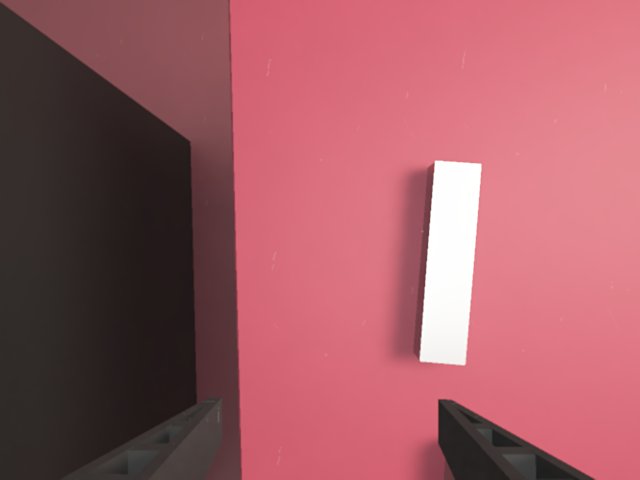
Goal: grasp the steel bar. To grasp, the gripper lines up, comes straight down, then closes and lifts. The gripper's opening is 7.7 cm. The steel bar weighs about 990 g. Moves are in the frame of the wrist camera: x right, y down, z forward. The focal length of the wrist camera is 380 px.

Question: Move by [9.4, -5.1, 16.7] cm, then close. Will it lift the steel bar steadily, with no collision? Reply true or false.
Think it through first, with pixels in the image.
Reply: Open fingertips: [394, 257] and [491, 257]
Their height above the table: 1.5 cm
Way in: clear.
The fingers overlap it by 0.8 cm from their tips.
Width at the pads: 3.5 cm
Once gripped, the pads press on it head-on.
Weight: about 990 g
Center of mass: [445, 262], 0.4 cm horizontally from the middle of where it's gripped
The pads can hold that.
Answer: true
